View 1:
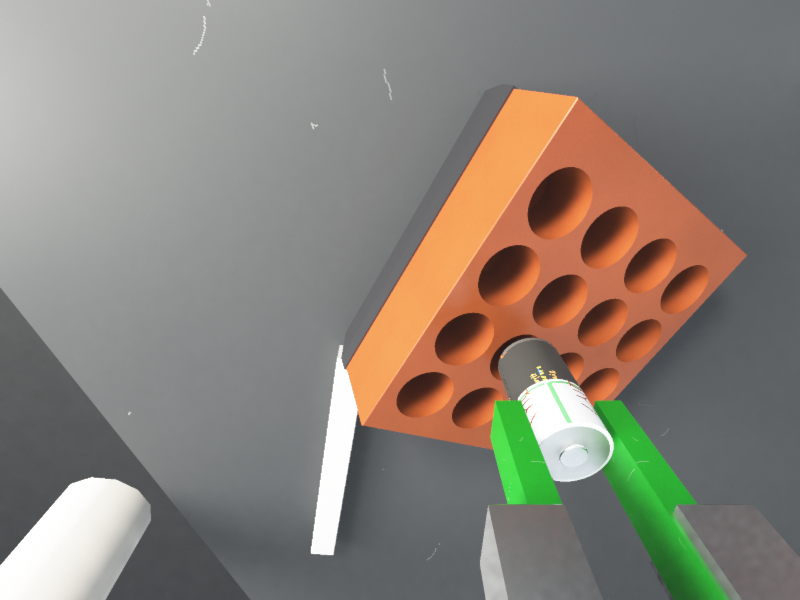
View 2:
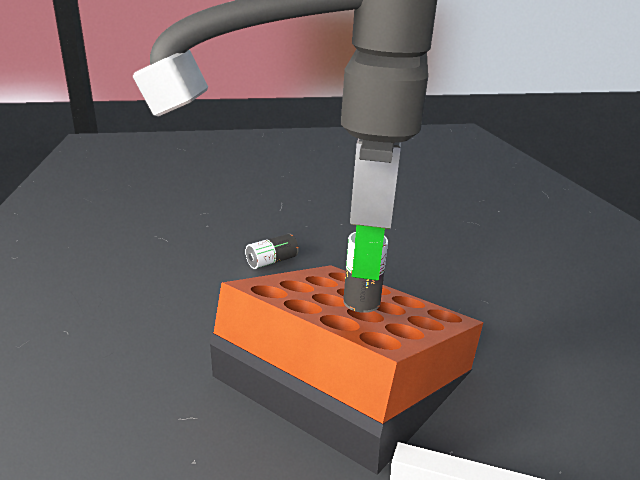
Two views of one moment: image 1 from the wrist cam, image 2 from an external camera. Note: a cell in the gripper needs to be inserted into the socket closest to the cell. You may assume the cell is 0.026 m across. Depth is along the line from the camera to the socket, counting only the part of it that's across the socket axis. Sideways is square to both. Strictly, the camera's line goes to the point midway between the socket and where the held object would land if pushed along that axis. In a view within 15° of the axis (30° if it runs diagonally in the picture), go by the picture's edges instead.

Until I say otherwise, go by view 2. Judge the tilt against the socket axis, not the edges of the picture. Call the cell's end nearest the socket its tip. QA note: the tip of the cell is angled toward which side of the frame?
Right

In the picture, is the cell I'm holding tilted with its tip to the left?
No

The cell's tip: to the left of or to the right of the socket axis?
left

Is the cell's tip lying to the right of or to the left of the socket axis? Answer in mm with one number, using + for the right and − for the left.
-4.4

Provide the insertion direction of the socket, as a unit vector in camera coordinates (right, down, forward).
[-0.18, 0.96, 0.21]

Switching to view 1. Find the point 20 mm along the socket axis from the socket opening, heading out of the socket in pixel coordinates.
[541, 388]

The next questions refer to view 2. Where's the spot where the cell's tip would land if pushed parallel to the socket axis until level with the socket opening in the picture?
[359, 313]

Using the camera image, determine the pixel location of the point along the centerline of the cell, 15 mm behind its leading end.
[363, 284]

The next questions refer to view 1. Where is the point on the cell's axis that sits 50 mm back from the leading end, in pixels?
[572, 454]

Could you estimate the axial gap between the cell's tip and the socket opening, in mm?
8.6 mm

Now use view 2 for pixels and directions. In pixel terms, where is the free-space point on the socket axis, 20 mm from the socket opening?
[371, 288]

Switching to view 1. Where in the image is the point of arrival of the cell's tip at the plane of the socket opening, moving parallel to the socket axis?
[517, 351]

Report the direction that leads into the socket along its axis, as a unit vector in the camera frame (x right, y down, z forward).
[-0.29, -0.51, 0.81]

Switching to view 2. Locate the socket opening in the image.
[365, 314]

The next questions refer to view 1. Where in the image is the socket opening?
[516, 358]

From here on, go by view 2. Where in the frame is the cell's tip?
[361, 302]

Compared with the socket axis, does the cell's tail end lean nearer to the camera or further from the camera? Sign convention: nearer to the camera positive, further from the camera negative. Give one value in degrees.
17

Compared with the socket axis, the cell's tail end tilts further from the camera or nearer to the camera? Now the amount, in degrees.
nearer, 17°

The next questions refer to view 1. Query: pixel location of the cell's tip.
[528, 363]

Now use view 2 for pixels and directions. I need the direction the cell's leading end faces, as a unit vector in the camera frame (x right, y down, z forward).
[-0.05, 0.88, 0.47]

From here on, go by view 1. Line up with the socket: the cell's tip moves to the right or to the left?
left

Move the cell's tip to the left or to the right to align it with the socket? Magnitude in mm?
left, 2.6 mm
